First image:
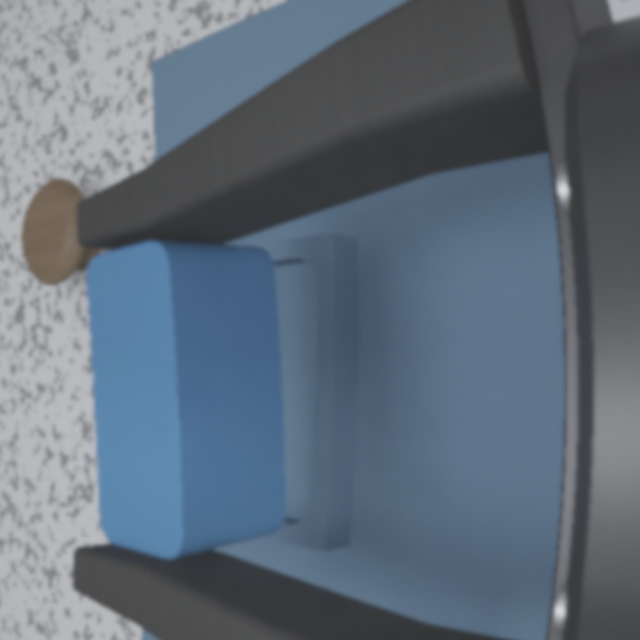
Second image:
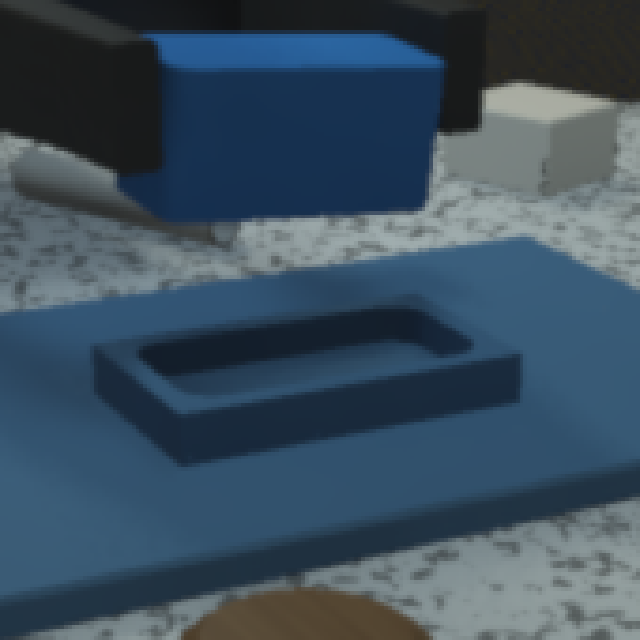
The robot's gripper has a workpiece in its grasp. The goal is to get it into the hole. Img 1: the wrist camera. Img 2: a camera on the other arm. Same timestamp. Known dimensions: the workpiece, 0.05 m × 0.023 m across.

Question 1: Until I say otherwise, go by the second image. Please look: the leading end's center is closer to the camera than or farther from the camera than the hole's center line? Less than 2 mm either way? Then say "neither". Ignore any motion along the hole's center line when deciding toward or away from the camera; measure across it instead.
Farther
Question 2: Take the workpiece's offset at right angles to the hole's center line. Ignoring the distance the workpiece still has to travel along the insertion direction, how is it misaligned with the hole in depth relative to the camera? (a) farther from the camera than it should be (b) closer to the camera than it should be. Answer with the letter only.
a
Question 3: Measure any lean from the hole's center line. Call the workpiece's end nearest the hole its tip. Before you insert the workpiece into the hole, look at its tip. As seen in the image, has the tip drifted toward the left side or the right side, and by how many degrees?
The left side, 5 degrees
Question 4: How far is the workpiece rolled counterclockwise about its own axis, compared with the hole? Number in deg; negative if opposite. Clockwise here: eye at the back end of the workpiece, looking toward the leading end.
+1
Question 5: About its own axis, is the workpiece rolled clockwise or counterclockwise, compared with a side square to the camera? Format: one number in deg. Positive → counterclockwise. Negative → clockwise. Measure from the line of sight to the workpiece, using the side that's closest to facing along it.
+29
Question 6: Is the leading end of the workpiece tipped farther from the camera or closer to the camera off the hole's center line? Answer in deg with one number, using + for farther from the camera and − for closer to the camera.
0
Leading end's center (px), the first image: (237, 391)
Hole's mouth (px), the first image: (266, 390)
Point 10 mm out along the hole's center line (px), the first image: (234, 390)
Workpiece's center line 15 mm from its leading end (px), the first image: (174, 397)
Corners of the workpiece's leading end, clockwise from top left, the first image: (187, 260), (273, 243), (286, 536), (200, 519)
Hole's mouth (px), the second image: (307, 348)
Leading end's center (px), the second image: (273, 197)
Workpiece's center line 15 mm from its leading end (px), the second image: (281, 106)
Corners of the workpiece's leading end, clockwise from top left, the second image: (106, 183), (367, 172), (436, 211), (167, 226)
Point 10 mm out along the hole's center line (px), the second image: (307, 290)
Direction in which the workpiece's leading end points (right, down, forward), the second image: [-0.11, 0.86, 0.49]
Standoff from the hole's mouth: 22.2 mm
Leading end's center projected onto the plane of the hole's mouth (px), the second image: (274, 326)
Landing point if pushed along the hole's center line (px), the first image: (312, 392)
